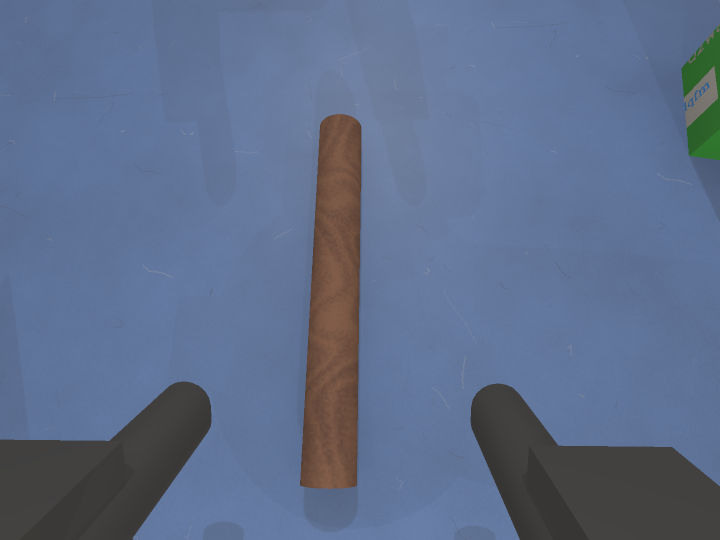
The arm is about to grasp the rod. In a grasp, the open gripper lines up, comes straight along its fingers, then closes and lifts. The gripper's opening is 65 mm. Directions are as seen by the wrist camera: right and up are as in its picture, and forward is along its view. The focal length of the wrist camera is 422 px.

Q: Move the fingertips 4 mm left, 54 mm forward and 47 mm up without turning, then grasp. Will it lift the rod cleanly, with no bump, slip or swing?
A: Yes

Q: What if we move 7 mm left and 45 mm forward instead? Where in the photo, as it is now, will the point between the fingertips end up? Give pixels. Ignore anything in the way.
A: (326, 370)

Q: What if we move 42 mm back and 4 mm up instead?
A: (326, 484)

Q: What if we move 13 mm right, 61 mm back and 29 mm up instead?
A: (431, 333)
